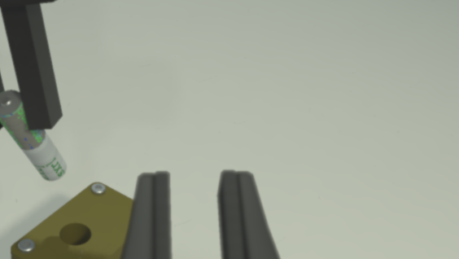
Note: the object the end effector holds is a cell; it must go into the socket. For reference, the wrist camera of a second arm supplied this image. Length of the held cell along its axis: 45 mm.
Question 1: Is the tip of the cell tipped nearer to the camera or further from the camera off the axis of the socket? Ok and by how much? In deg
Further, 21 degrees

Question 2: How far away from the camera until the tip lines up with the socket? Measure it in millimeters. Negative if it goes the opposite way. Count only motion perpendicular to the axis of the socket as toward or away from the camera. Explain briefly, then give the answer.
Tip at [54, 169], socket at [75, 233]
Gap along the axis ≈ 31.8 mm
Pushed straight in, it lands at [54, 229]
Its miss has a component of 4.7 px further from the camera
Scale that way ≈ 1.71 px/mm
Offset = 4.7 / 1.71 = 2.7 mm
Answer: -2.7

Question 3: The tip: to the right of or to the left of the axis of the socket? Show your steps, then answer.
Tip at [54, 169], socket at [75, 233]
Gap along the axis ≈ 31.8 mm
Pushed straight in, it lands at [54, 229]
Its miss has a component of 21.4 px to the left
Scale that way ≈ 2.45 px/mm
Offset = 21.4 / 2.45 = 8.7 mm
Answer: Left

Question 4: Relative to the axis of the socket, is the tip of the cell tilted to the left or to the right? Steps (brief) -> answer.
Tip at [54, 169]
30 mm back along its center line: [23, 126]
If it were straight, that would be at [53, 102]
The difference has a component of 28.9 px to the left
At about 3.0 px/mm, that's 28.9 / 3.0 = 9.6 mm
Its back end leans asin(9.6 / 30) = 19° that way, so its tip points to the right
Answer: Right
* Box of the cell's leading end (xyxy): [41, 157, 66, 181]
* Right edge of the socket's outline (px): [91, 233]
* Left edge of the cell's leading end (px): [41, 171]
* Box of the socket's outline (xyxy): [59, 222, 91, 245]
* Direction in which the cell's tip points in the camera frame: [0.17, 0.47, 0.86]
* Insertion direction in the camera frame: [-0.12, 0.78, 0.62]
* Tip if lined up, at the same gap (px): [77, 174]
